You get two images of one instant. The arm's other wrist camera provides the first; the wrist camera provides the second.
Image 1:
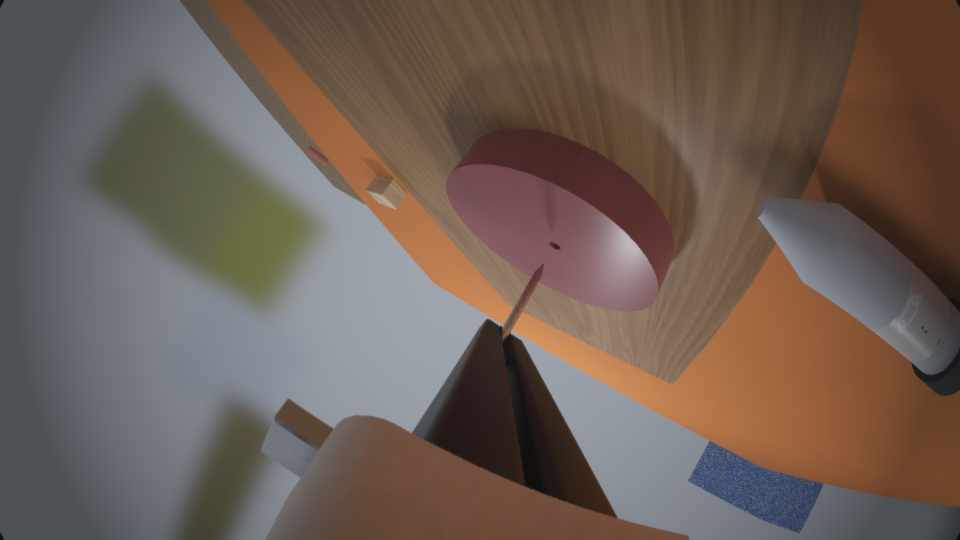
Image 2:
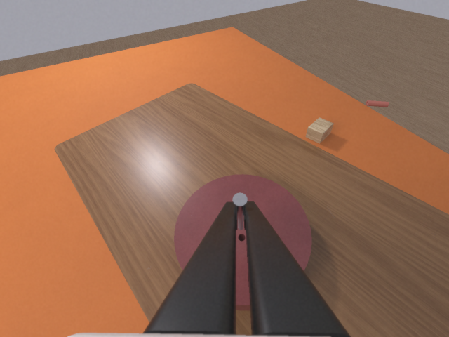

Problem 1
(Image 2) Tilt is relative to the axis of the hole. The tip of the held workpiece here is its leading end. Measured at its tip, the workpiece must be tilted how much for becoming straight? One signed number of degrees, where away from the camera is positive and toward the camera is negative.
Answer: -6°

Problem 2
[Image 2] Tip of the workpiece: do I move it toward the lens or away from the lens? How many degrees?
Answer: Toward the lens, 6°

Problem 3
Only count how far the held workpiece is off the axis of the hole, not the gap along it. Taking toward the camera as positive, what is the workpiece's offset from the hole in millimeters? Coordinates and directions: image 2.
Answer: -2.0 mm

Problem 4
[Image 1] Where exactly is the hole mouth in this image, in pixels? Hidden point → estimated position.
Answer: x=554, y=245

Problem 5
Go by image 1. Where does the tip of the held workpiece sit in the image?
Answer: x=543, y=263

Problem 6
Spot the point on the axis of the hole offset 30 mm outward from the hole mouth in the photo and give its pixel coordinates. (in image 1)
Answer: x=521, y=302

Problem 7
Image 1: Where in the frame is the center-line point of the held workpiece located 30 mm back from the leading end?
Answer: x=511, y=321

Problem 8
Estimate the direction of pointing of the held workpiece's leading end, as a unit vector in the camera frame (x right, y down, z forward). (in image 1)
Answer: [0.51, -0.81, 0.30]

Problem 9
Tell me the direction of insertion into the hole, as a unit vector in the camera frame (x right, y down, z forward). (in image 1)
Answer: [0.53, -0.82, 0.21]

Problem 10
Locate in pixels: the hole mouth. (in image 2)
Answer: x=241, y=237

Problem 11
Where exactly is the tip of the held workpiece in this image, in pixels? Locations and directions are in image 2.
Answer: x=240, y=230

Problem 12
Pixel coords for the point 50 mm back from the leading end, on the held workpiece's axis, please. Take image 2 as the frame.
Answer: x=240, y=200

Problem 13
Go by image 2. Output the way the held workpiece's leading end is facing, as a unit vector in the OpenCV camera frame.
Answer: [0.06, 0.60, 0.80]

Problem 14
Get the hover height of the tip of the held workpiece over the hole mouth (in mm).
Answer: 9.3 mm

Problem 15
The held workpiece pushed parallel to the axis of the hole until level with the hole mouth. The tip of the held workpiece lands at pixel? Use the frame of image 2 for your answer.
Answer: x=241, y=235

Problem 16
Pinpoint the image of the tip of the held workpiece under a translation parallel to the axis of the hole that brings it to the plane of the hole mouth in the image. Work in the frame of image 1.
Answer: x=553, y=247

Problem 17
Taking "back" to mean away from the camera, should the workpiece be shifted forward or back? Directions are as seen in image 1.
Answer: forward
